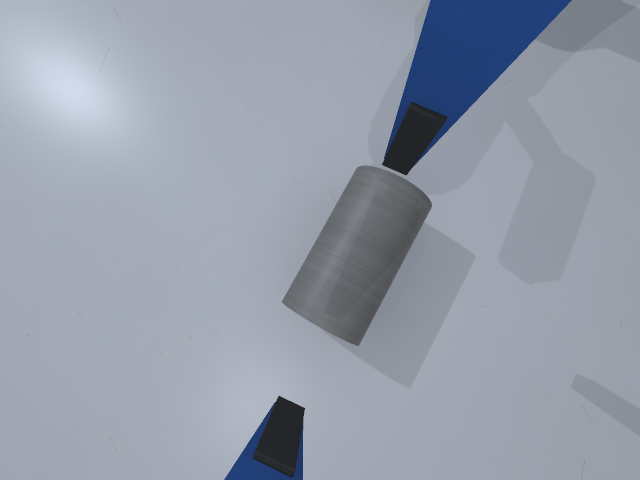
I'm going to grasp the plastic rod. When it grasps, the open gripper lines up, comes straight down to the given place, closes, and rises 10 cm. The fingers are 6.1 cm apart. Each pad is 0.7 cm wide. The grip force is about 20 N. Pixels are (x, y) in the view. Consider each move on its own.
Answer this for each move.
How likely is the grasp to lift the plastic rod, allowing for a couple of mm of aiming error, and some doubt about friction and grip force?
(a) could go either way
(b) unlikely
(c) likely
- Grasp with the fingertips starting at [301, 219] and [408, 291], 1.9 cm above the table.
c
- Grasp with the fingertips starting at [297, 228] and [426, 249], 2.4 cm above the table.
a
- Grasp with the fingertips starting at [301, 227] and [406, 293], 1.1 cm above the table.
c
